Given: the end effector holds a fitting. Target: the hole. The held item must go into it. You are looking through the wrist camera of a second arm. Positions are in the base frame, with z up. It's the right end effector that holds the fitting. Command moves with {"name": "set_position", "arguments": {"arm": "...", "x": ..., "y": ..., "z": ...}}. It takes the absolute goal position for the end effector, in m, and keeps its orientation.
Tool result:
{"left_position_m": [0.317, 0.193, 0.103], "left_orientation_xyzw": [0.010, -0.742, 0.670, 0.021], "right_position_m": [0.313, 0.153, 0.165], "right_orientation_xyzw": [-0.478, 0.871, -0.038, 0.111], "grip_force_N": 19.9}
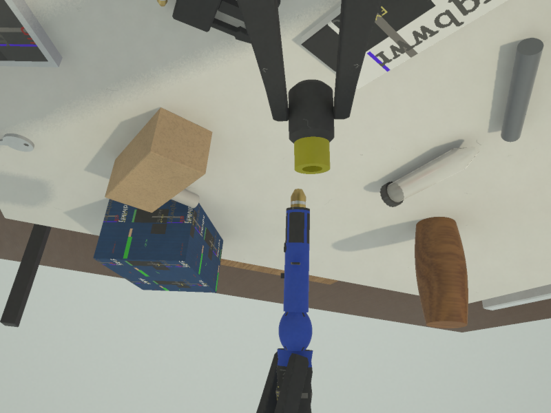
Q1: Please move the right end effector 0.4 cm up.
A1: {"name": "set_position", "arguments": {"arm": "right", "x": 0.313, "y": 0.153, "z": 0.169}}
